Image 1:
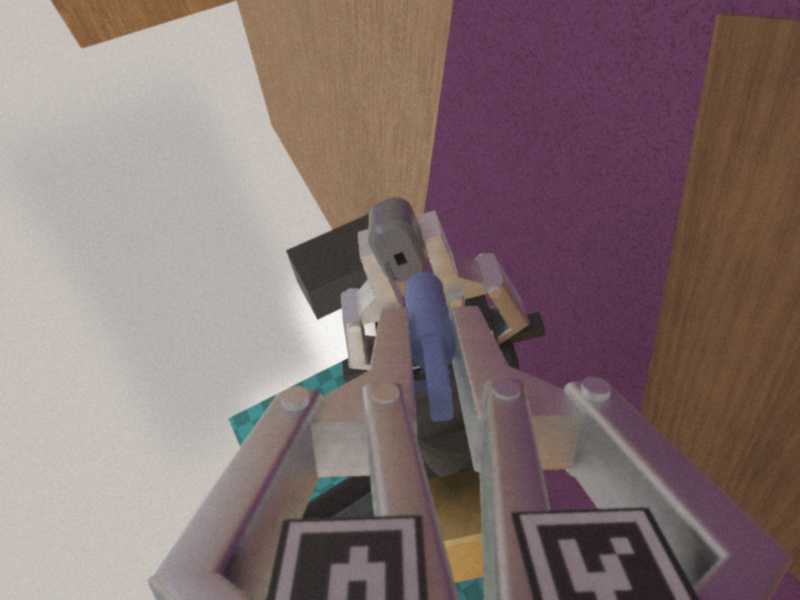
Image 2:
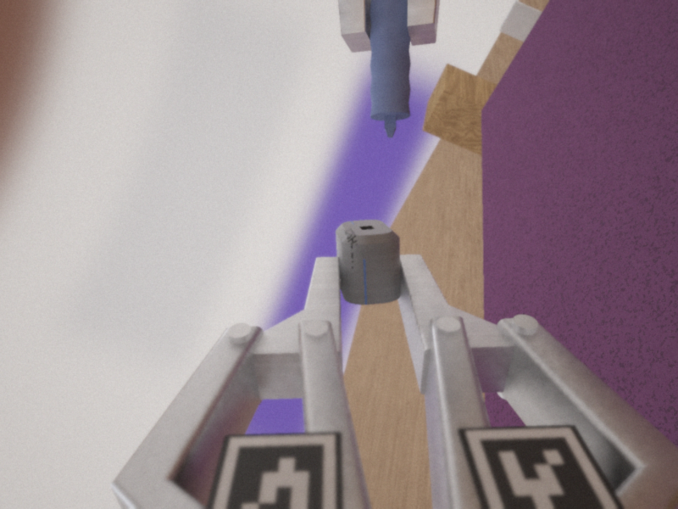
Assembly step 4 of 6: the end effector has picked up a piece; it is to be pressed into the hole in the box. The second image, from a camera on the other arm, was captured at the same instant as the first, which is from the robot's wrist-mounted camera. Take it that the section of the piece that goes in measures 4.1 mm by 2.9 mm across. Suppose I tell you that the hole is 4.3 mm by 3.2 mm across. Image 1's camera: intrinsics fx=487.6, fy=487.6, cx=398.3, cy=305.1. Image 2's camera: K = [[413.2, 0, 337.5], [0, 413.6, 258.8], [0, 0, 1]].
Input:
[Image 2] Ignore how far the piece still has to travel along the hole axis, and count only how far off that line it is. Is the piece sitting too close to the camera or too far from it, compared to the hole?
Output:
Too far
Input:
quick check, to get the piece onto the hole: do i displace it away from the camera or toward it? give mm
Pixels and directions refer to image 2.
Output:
toward the camera, 6.0 mm
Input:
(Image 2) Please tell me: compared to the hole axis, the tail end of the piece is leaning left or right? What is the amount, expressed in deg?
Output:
Right, 1 degree
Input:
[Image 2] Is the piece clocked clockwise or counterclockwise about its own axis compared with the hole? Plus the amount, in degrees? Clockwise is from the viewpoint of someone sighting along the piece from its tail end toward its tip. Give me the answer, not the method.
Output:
Clockwise, 15 degrees
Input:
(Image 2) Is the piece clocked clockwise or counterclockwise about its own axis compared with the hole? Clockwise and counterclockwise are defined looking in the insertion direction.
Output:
Clockwise
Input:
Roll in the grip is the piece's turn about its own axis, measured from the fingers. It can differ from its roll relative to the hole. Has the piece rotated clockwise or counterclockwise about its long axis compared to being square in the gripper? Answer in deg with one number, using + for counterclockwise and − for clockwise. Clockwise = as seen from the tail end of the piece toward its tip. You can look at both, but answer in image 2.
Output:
6
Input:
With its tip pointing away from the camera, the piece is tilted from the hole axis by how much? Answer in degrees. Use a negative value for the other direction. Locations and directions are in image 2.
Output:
-9
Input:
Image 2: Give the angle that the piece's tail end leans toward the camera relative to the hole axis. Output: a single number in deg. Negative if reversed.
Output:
-9
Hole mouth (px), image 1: (400, 258)
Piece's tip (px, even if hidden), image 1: (422, 281)
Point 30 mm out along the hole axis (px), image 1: (403, 318)
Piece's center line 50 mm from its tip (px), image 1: (440, 400)
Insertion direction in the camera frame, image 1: [-0.03, -0.62, 0.78]
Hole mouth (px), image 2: (366, 227)
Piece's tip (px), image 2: (390, 137)
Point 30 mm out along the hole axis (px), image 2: (362, 107)
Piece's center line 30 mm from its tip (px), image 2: (390, 15)
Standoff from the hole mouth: 22.6 mm
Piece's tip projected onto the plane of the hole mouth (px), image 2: (391, 222)
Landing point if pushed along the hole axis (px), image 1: (418, 239)
